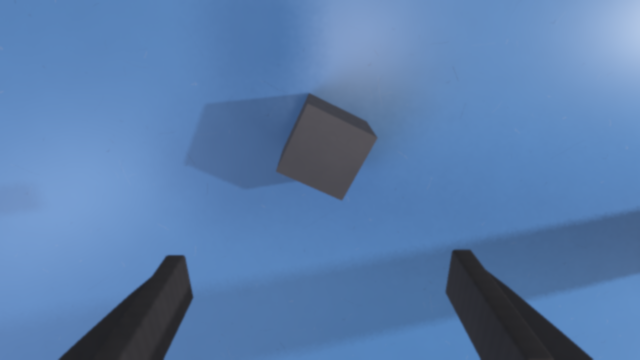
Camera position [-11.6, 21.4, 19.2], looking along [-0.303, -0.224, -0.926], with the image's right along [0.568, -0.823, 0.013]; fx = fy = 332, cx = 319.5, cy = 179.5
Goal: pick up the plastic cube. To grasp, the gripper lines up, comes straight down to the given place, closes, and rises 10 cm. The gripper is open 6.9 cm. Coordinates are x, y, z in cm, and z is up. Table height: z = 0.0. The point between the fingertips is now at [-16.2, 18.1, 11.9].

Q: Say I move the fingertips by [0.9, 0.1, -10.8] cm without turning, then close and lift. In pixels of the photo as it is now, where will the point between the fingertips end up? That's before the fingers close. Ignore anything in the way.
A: [324, 139]

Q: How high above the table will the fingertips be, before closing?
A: 1.1 cm

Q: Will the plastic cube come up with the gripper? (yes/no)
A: yes

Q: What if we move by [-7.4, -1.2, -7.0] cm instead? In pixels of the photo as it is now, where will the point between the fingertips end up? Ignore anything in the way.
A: [257, 294]

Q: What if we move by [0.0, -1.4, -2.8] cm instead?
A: [351, 242]

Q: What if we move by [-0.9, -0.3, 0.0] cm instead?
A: [309, 302]
